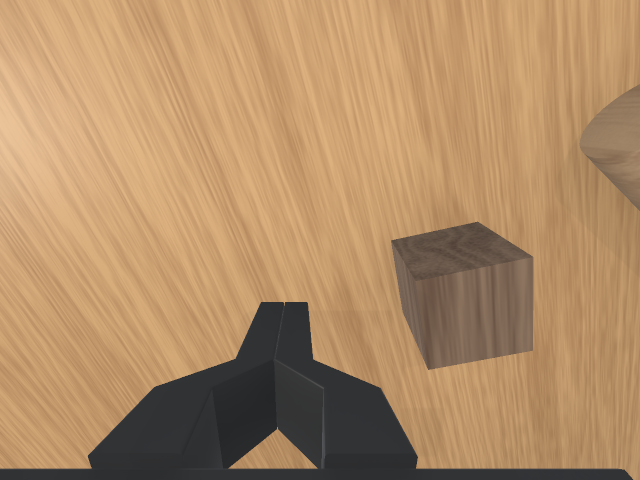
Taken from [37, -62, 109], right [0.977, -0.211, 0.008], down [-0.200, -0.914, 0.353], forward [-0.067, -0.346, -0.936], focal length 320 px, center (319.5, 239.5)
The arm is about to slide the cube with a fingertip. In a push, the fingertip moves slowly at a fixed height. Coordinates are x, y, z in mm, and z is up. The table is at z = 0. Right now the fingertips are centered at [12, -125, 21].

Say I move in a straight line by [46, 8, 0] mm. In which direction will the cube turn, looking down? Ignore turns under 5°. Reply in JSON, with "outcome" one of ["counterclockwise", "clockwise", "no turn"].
{"outcome": "clockwise"}

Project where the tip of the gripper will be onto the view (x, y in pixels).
[421, 284]
